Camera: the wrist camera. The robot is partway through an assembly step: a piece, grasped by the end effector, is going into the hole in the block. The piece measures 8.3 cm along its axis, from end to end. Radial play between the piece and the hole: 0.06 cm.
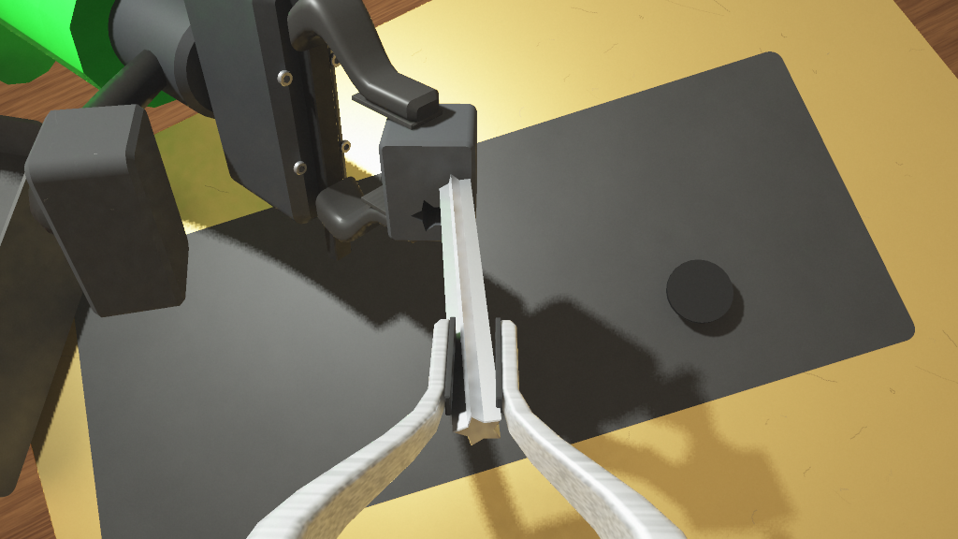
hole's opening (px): (431,216)
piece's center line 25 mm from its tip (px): (461,240)
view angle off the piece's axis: 32°
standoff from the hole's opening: 2.4 mm
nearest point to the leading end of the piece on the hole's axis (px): (430,220)
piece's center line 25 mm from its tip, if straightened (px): (452,240)
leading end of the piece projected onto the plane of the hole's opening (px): (456,182)
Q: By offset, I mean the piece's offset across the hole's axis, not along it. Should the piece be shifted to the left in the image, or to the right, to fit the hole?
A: It should be shifted to the left.
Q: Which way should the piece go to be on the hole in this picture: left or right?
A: left
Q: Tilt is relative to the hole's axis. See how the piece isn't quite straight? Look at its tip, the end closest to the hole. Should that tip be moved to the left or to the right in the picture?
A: Right
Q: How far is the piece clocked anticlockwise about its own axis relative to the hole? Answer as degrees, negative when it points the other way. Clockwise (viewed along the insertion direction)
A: 0
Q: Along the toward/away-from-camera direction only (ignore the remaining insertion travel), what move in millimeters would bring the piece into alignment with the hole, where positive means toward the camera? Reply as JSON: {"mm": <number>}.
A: {"mm": -12.7}
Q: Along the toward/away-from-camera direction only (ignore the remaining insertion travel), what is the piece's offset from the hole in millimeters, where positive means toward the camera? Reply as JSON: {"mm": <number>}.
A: {"mm": 12.7}
